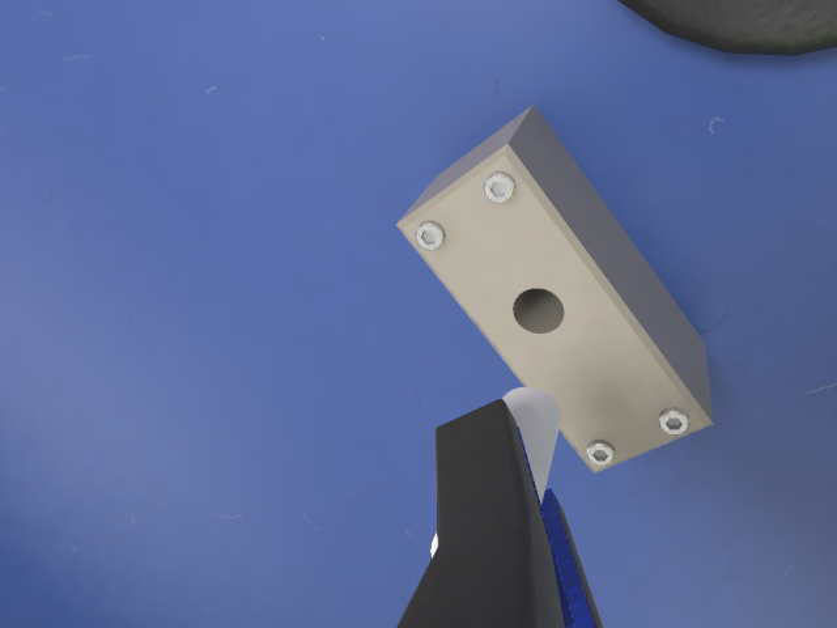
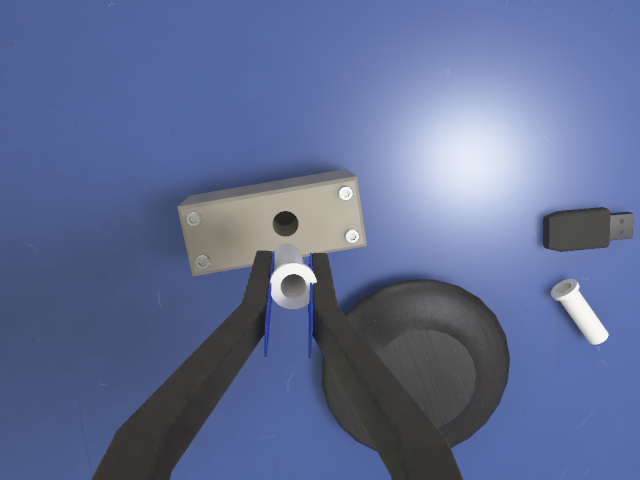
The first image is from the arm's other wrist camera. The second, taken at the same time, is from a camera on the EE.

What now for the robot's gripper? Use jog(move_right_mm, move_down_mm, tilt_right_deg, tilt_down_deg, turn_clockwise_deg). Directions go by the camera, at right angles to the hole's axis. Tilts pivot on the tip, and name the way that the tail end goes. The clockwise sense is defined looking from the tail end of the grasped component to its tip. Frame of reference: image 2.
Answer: jog(0.2, -4.2, -2, 0, 0)
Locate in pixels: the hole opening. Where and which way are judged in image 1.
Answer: (538, 311)
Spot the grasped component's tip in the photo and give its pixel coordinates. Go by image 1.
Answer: (529, 414)
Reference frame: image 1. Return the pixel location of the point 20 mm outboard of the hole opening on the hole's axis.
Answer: (522, 363)
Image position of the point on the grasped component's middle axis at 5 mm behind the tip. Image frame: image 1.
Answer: (524, 432)
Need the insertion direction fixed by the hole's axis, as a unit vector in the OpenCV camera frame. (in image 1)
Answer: [0.28, -0.46, 0.84]
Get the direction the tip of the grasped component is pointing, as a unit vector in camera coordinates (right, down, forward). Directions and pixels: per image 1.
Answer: [0.29, -0.42, 0.86]
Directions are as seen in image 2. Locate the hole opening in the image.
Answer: (285, 223)
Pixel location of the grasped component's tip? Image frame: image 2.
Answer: (286, 257)
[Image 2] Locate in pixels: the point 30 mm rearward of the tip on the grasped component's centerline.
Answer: (292, 284)
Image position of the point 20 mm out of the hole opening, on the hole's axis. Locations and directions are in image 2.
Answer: (286, 234)
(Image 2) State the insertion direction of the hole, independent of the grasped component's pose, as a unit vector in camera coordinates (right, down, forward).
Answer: [-0.07, -0.21, 0.98]
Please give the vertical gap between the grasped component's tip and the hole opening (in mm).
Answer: 37.3 mm
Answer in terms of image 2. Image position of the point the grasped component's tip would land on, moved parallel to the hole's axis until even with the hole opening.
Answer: (285, 234)
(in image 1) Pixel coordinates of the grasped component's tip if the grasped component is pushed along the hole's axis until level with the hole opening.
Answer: (558, 304)
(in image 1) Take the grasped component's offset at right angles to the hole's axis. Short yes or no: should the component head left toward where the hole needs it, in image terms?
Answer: Yes
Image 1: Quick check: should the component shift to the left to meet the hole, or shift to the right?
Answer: It should shift to the left.
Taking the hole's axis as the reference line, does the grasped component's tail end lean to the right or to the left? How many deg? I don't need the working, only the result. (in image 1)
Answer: left, 1°
